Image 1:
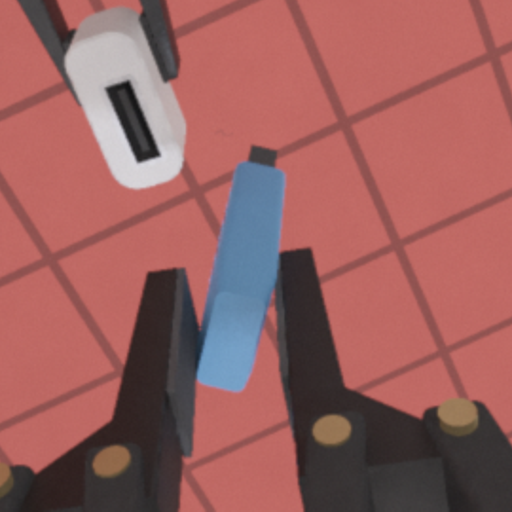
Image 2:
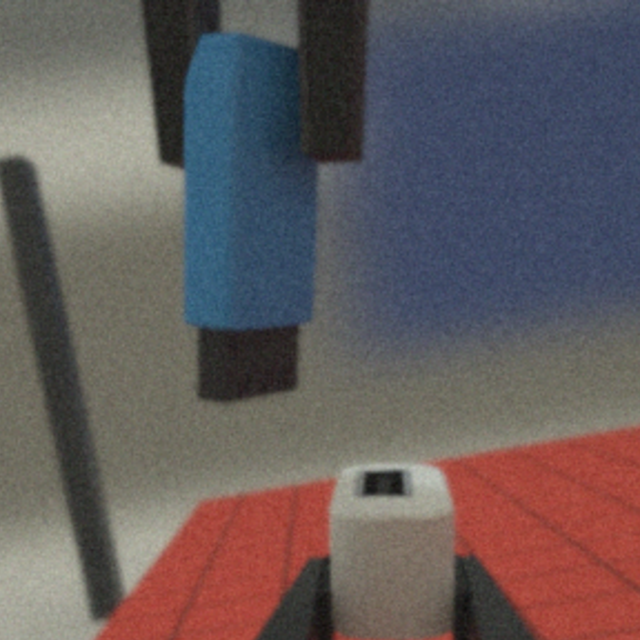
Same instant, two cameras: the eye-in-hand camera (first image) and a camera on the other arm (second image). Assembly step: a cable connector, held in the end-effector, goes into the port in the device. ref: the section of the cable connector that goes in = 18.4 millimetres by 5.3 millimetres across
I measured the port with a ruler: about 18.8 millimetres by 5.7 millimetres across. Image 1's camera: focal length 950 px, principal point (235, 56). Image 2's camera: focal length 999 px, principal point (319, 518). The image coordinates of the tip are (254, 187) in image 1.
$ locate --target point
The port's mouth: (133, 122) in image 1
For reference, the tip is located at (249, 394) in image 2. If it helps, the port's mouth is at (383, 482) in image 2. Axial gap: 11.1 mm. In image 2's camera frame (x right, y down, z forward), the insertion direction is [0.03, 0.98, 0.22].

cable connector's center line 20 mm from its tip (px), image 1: (246, 239)
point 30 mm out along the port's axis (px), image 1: (116, 197)
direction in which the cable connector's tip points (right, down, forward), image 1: [0.09, -0.35, 0.93]
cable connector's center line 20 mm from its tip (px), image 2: (252, 261)
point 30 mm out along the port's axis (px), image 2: (380, 261)
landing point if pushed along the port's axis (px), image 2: (252, 465)
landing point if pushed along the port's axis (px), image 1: (253, 160)

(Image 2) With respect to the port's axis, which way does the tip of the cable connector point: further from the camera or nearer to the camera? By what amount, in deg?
4° further

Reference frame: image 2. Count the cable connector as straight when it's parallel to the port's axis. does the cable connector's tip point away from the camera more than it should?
yes

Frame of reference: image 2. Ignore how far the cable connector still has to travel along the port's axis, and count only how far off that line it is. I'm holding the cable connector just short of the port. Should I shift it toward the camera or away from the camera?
I should shift it toward the camera.

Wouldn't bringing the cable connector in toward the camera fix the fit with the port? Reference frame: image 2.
Yes

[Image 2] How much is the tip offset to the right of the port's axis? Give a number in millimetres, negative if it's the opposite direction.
-19

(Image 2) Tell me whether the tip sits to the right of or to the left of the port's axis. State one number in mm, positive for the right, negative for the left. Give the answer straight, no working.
-19

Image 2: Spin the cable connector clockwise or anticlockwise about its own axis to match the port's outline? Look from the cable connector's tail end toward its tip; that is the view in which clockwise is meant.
anticlockwise

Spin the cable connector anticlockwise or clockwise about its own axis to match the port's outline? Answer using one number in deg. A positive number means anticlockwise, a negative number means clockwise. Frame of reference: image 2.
31

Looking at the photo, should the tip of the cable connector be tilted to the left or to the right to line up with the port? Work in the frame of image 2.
To the right.

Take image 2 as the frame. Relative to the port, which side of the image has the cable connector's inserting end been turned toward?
Left

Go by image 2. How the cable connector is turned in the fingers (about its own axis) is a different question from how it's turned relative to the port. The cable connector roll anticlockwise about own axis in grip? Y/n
no
